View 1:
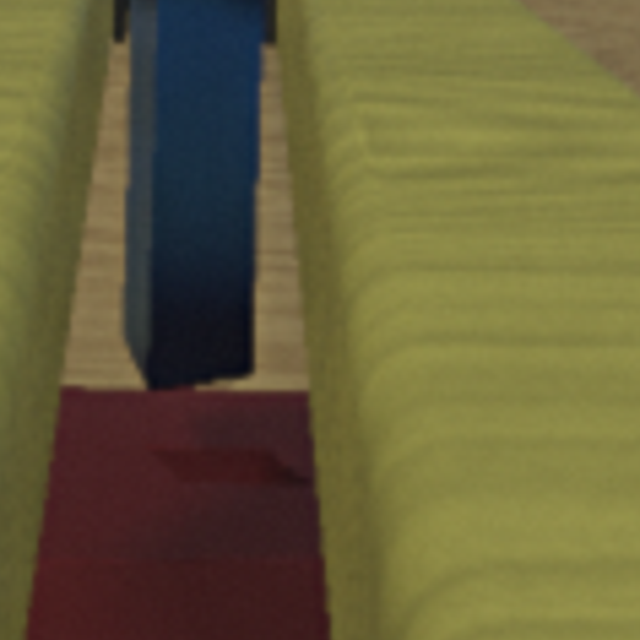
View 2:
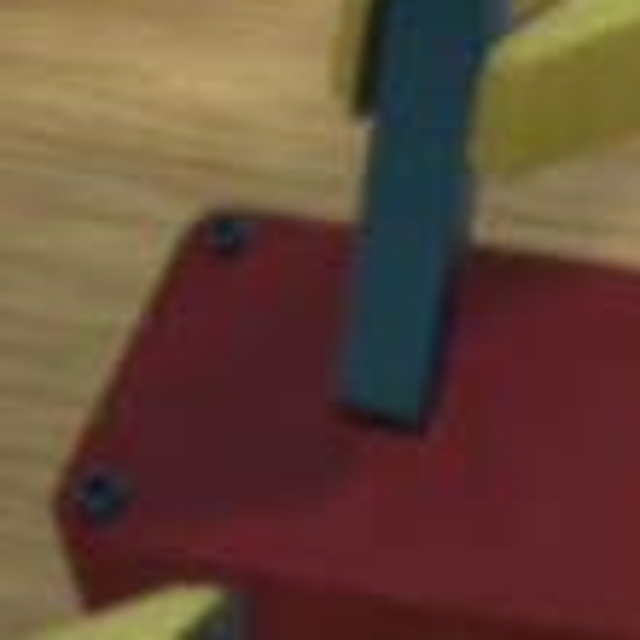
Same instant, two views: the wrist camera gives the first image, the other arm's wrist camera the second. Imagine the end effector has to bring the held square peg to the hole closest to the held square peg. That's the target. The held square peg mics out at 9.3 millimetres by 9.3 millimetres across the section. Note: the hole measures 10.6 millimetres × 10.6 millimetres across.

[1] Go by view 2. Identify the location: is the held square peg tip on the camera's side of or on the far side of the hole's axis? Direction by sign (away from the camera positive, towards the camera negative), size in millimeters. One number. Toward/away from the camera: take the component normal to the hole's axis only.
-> -6.0
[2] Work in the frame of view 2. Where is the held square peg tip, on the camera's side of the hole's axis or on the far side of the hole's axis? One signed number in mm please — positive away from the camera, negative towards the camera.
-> -6.0
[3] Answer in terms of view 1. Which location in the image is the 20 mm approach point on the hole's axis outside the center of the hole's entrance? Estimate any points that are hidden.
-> (250, 206)
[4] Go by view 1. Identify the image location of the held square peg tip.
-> (186, 361)
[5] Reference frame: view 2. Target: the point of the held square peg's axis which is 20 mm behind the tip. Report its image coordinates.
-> (414, 225)
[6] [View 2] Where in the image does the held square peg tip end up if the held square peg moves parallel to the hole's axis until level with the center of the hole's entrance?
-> (395, 432)
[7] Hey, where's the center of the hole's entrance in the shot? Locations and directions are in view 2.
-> (388, 390)
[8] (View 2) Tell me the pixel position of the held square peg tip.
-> (389, 389)
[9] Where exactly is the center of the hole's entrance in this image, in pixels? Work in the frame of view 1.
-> (226, 464)
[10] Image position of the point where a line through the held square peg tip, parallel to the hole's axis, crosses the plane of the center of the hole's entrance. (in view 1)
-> (178, 446)
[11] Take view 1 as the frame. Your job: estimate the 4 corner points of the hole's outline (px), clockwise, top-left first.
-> (147, 446), (264, 447), (309, 483), (186, 483)
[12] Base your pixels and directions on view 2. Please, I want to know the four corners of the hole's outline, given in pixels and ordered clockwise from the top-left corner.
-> (355, 346), (450, 361), (422, 435), (324, 419)
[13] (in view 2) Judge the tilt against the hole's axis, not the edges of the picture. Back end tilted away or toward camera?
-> away
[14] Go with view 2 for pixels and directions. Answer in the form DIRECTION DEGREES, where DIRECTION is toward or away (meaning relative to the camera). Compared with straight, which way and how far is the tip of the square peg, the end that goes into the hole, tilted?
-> toward 9.1
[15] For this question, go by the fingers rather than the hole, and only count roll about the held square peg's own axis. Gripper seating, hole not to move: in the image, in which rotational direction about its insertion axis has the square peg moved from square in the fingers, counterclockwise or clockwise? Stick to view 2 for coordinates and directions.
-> Counterclockwise
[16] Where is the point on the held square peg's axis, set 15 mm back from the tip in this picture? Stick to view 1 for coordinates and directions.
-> (191, 188)
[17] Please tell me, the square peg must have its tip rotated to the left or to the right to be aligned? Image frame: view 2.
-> To the right.
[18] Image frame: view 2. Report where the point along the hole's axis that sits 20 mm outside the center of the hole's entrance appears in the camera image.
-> (367, 254)
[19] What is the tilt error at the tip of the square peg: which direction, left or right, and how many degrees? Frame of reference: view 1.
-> Right, 3.9°
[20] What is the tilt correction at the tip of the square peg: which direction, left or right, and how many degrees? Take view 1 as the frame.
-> Left, 3.9°
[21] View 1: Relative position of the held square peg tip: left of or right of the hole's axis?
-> Left
